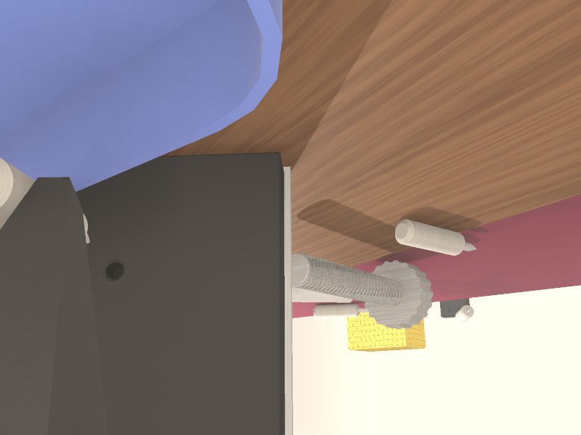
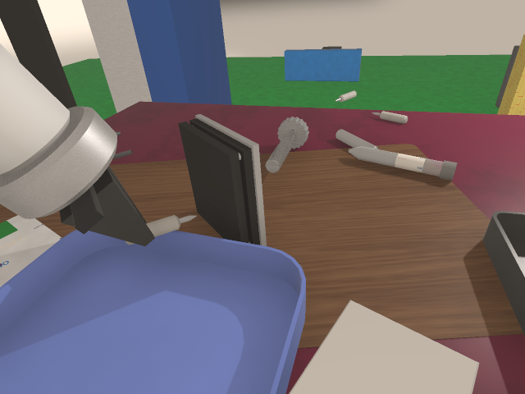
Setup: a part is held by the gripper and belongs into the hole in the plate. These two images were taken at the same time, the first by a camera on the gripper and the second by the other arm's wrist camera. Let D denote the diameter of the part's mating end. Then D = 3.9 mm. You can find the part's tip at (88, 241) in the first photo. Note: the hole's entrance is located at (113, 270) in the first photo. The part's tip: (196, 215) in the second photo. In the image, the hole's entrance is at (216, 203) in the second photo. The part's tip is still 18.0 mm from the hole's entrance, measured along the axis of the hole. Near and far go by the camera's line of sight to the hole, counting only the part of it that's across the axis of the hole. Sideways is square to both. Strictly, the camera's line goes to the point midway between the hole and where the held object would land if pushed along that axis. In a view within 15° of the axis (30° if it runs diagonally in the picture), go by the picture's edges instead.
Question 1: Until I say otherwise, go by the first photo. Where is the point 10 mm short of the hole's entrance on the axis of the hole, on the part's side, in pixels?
(99, 262)
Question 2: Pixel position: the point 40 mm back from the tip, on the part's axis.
(14, 202)
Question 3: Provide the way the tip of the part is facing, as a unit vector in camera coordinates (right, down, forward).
[0.00, 0.23, 0.97]
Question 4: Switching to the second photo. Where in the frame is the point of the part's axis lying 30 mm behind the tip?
(158, 227)
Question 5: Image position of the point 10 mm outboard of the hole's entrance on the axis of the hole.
(205, 207)
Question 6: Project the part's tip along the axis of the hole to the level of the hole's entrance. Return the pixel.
(217, 206)
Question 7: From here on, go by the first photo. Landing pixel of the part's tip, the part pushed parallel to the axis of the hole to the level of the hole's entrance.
(114, 257)
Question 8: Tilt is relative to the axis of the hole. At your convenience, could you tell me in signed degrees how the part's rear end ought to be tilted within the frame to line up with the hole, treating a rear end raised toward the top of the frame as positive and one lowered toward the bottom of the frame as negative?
+2°
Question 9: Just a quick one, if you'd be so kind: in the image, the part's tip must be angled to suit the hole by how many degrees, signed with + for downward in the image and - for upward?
+2°
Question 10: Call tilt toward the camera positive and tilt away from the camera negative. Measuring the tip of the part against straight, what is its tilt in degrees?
-6°
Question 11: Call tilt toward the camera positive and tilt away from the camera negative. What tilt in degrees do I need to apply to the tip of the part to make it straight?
+6°
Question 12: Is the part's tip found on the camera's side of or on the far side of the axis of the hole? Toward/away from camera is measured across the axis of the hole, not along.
far side
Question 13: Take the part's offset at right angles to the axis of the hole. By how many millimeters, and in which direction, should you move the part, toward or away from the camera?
2 mm toward the camera
